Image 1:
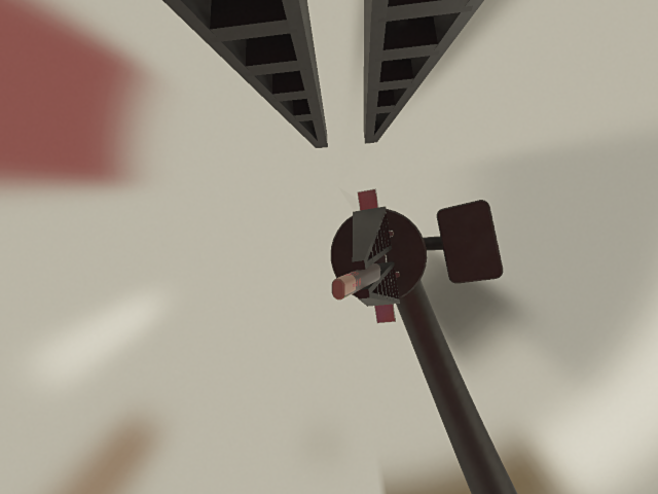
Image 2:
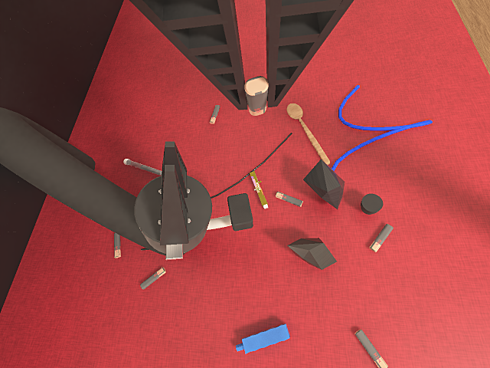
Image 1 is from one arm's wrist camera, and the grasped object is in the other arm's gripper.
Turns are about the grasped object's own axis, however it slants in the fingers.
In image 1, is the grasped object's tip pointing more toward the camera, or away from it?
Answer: Toward
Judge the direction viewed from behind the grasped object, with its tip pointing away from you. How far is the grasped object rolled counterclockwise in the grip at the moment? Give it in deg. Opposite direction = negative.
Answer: 11
